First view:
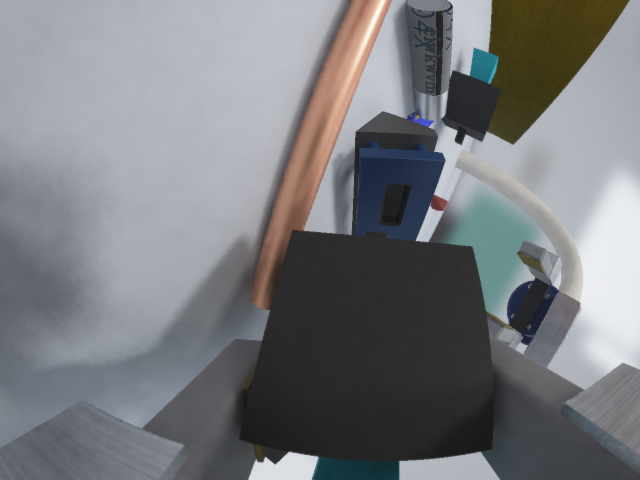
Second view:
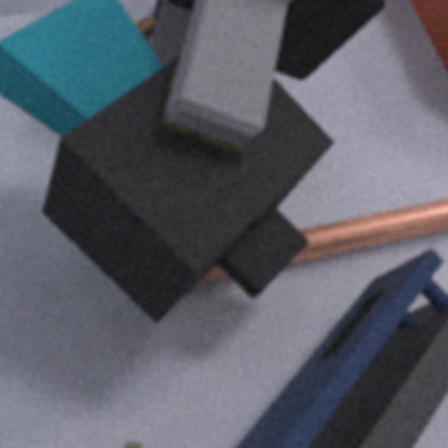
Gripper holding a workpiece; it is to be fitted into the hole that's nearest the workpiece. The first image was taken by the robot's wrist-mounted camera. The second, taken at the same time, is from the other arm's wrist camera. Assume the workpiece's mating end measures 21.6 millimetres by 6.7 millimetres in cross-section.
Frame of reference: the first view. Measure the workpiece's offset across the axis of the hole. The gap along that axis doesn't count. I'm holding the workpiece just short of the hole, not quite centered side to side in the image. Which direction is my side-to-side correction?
Rightward.
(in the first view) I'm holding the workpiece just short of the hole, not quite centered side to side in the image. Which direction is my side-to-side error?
Leftward.
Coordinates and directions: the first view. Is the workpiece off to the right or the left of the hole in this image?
The left
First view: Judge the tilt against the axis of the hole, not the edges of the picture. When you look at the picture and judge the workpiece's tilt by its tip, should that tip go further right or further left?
The tip should go further left.
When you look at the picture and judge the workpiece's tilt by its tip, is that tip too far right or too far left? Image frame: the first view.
The tip is too far right.
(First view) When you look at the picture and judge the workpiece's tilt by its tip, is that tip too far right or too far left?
The tip is too far right.
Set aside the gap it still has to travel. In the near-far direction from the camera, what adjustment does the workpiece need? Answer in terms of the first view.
Move it farther from the camera.
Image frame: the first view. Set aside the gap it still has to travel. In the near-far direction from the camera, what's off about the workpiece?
It's too near the camera.
